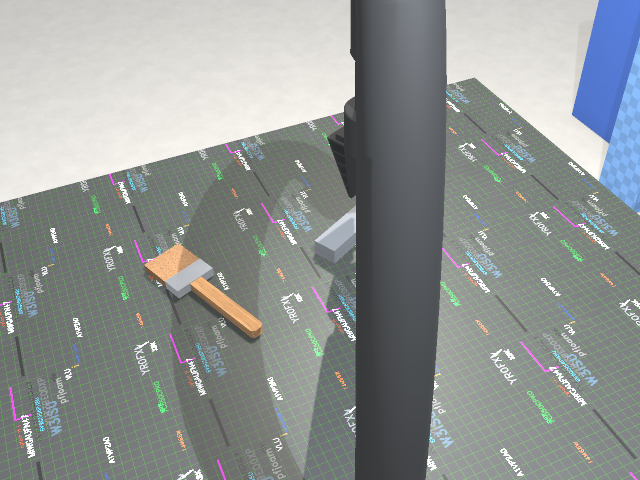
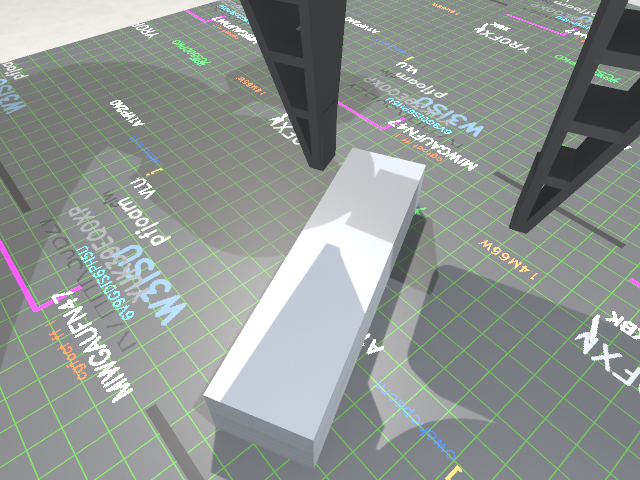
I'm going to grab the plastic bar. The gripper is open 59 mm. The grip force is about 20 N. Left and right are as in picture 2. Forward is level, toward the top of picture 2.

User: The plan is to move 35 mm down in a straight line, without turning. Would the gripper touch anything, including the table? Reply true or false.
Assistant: true
